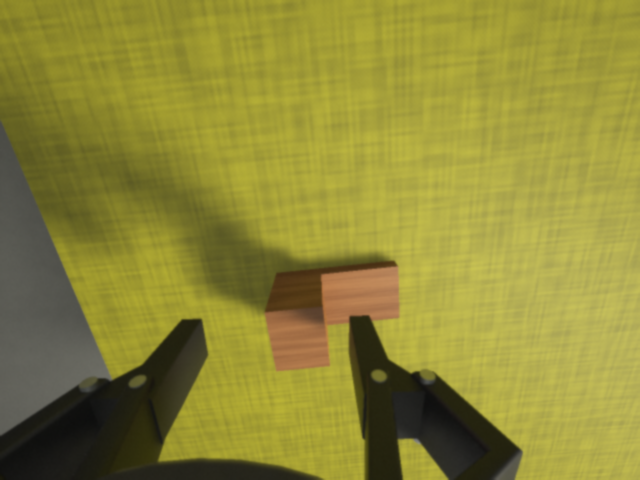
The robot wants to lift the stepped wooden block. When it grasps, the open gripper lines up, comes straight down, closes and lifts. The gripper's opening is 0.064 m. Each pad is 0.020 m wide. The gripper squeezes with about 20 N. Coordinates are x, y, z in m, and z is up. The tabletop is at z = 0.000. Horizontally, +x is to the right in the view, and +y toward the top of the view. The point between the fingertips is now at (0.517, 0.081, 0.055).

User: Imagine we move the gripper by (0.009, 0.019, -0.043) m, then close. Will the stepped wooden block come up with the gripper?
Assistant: No
